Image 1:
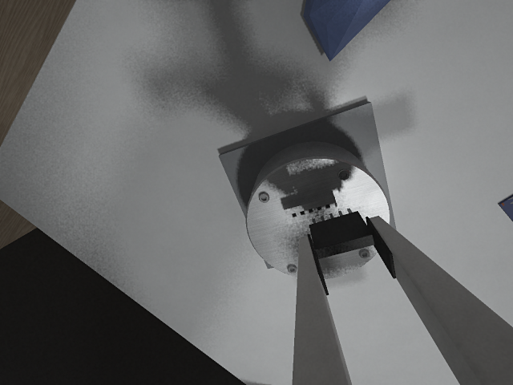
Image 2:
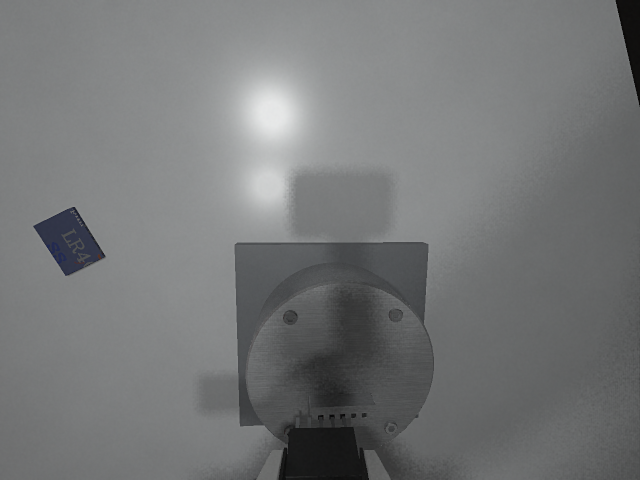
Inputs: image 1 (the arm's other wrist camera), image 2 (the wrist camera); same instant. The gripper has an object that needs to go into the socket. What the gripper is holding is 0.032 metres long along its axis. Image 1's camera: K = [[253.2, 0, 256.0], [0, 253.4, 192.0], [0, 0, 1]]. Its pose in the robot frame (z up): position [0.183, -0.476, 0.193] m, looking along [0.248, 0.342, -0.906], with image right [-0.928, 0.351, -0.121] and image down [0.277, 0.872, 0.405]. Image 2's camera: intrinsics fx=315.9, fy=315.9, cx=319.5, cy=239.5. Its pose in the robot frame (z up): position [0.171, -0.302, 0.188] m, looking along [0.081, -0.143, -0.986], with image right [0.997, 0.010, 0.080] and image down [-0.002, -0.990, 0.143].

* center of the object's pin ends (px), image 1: (330, 214)
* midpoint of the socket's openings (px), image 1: (310, 210)
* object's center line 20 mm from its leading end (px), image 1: (338, 233)
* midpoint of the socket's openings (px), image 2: (342, 416)
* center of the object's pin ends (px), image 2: (320, 418)
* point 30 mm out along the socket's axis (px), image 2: (355, 473)
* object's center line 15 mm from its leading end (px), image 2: (322, 445)
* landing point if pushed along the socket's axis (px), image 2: (320, 411)
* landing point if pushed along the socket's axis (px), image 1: (329, 210)
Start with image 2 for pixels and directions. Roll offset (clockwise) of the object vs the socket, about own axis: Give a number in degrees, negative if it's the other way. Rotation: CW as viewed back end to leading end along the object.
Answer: -1
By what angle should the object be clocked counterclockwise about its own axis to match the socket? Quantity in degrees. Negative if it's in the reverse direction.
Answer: -1
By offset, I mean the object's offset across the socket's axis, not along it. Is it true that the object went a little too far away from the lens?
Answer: No
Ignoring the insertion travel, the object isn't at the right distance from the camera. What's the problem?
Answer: It's too close to the camera.
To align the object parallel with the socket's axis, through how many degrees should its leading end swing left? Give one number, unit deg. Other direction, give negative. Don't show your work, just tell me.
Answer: 3
